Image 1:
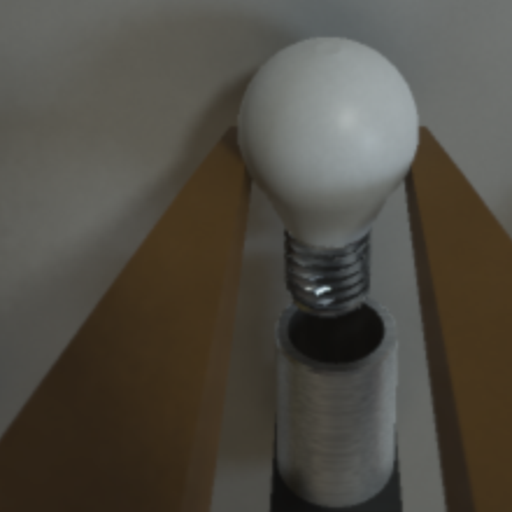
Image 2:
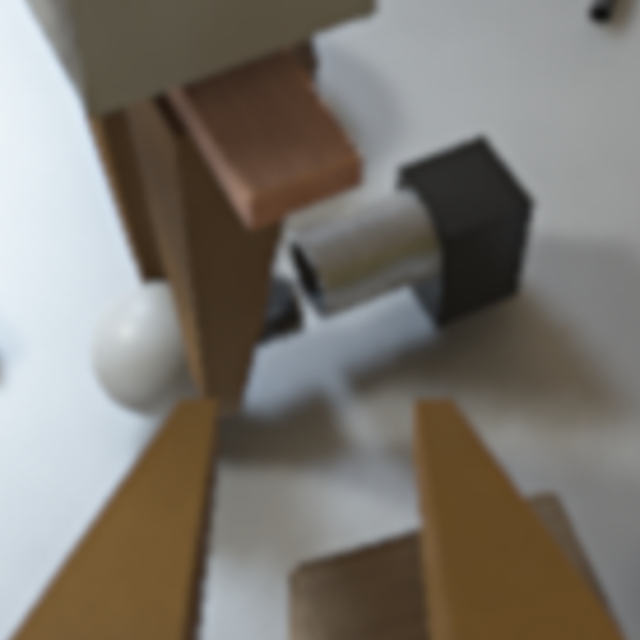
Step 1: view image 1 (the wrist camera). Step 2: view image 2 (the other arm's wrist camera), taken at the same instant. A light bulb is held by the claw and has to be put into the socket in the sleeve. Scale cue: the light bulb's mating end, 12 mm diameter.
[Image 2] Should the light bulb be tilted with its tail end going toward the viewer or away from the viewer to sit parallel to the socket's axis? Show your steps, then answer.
If it were straight, the light bulb would be seen about 75° from end-on
It's seen about 72° from end-on
Its tail end leans 75 - 72 = 3° toward the viewer, so its leading end points away from the viewer
Final answer: Away

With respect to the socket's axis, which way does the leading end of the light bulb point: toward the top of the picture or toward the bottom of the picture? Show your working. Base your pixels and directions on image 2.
Leading end at [292, 302]
30 mm back along its center line: [135, 358]
If it were straight, that would be at [135, 364]
The difference has a component of 6.3 px toward the top of the picture
At about 5.86 px/mm, that's 6.3 / 5.86 = 1.1 mm
Its tail end leans asin(1.1 / 30) = 2° that way, so its leading end points toward the bottom of the picture
Final answer: Down

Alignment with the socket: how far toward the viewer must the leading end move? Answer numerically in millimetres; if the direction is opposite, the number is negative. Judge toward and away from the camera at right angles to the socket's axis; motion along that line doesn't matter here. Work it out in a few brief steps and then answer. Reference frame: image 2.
Image 2: leading end at [292, 302], socket at [306, 276]
Image 1: leading end at [327, 288], socket at [336, 328]
Let g be the gap along the axis, d the offset away from image 2's camera, and s the offset downward in image 2
s ≈ 3.3 mm
In image 2 it looks 3.9 mm out along the axis: 0.96 g + 0.27 d = 3.9
In image 1 it looks -1.2 mm across the axis (right is positive): 0.55 d - 0.84 s = -1.2
Solving: g = 3.3 mm, d = 2.9 mm
Final answer: +2.9
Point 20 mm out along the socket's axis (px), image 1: [336, 201]
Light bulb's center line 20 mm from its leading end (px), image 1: [328, 167]
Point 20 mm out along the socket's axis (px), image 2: [202, 317]
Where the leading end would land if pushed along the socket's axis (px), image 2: [309, 295]
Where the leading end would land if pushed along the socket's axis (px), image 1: [327, 307]
